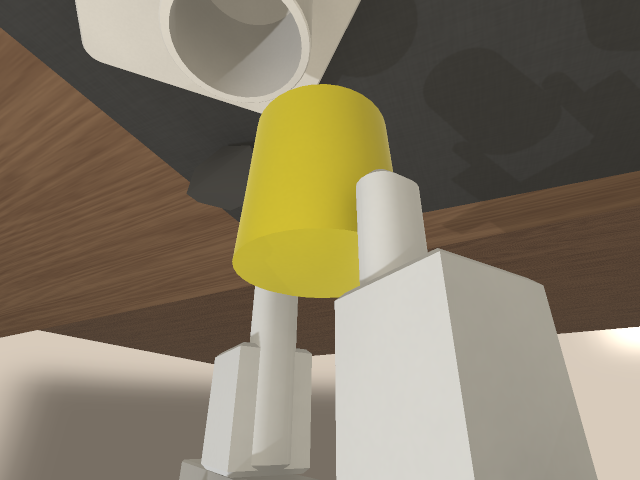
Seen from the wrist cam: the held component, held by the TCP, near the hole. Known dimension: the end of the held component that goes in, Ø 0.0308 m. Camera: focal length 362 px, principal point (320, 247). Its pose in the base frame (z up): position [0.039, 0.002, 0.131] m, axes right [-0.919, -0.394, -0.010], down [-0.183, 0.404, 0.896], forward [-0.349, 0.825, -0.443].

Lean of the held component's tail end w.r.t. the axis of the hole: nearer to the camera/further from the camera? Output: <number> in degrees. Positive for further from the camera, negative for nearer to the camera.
0

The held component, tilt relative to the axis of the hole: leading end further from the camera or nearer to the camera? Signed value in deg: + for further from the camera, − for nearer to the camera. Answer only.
0

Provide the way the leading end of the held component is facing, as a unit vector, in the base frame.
[0.00, 0.00, -1.00]

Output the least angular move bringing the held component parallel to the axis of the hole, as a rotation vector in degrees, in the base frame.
[0, 0, 0]

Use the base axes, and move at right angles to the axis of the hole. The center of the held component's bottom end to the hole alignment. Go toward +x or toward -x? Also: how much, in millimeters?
21 mm +x

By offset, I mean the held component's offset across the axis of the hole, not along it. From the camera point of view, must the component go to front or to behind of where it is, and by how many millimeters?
To front, 2 mm

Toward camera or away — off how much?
2 mm away from the camera.
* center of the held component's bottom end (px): (321, 137)
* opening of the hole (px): (237, 44)
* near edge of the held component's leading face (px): (334, 85)
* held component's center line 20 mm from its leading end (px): (320, 212)
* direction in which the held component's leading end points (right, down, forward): [0.01, -0.90, 0.44]

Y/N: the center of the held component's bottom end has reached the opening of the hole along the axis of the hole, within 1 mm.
no
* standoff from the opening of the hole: 24 mm
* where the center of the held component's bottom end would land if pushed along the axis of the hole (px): (322, 66)
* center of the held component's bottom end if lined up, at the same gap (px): (224, 118)
